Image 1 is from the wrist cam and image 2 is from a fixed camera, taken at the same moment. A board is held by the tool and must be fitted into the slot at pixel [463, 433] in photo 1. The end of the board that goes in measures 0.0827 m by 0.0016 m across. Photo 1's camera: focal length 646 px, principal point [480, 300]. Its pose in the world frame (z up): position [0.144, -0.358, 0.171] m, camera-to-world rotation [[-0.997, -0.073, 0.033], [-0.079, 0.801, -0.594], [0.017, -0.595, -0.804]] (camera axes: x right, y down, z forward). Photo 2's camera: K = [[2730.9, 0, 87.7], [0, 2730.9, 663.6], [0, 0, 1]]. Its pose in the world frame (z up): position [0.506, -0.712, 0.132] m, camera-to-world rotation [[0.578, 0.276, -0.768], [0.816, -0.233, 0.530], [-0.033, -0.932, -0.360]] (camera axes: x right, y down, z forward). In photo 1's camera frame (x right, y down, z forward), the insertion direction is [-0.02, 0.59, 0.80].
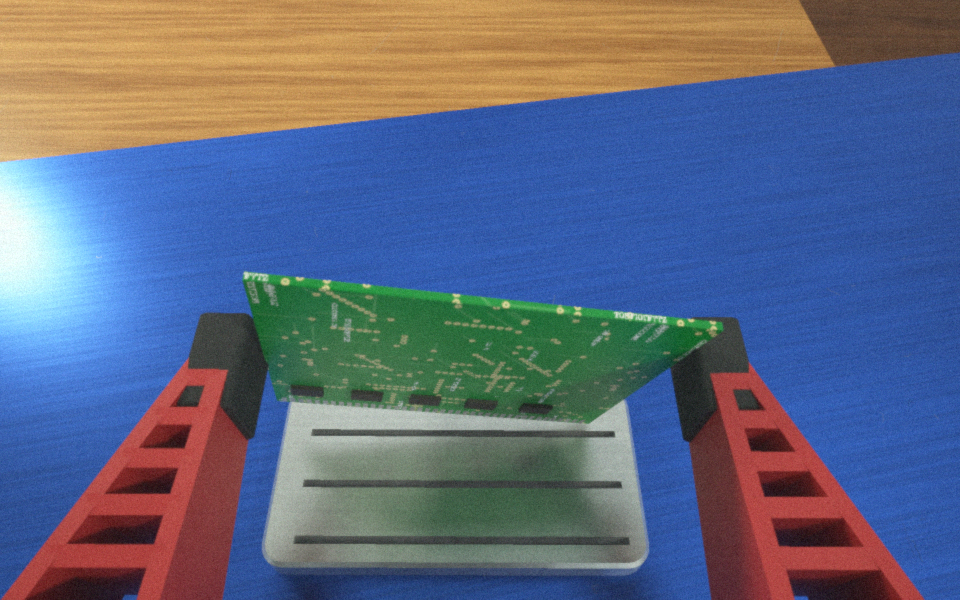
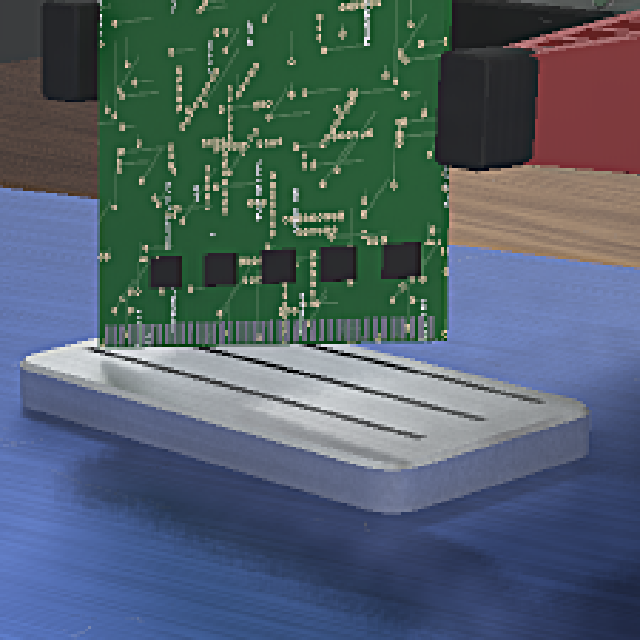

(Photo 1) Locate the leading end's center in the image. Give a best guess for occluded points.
[439, 410]
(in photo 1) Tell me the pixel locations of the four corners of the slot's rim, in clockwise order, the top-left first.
[317, 429], [608, 430], [609, 437], [316, 435]
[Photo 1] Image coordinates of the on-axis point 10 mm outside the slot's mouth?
[463, 417]
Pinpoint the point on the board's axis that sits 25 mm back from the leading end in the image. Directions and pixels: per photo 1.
[455, 381]
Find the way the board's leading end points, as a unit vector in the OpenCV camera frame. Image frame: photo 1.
[-0.20, 0.41, 0.89]
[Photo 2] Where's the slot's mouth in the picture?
[244, 390]
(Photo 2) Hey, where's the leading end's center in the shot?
[260, 345]
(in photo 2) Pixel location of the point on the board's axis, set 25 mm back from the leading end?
[261, 193]
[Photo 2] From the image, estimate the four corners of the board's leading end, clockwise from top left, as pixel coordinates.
[104, 348], [430, 341], [438, 342], [111, 348]
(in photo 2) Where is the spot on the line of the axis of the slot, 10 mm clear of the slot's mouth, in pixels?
[243, 332]
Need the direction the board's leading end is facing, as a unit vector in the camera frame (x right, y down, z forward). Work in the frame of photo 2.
[0.00, 1.00, 0.10]
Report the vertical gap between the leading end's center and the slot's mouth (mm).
9.4
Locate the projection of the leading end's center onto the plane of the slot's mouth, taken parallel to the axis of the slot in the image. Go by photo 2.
[261, 399]
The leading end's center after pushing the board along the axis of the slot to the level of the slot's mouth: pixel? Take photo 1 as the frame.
[440, 425]
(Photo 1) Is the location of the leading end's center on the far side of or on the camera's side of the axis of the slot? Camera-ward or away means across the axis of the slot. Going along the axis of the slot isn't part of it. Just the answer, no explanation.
far side
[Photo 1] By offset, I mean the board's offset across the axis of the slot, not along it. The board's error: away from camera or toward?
Away from the camera.
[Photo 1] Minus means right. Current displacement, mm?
6.3 mm
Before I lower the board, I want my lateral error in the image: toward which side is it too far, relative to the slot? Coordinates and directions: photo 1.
The left.
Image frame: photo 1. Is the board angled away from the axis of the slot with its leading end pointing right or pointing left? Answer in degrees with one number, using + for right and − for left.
-10
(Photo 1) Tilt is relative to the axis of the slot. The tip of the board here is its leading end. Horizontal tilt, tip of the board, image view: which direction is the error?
Left
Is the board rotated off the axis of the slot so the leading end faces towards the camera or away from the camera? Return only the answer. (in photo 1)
away
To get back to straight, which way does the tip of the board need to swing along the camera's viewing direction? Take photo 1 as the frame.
Toward the camera
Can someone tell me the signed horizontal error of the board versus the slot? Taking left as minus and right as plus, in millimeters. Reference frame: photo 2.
+2.8 mm
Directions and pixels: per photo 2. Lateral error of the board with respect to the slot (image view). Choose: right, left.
Right
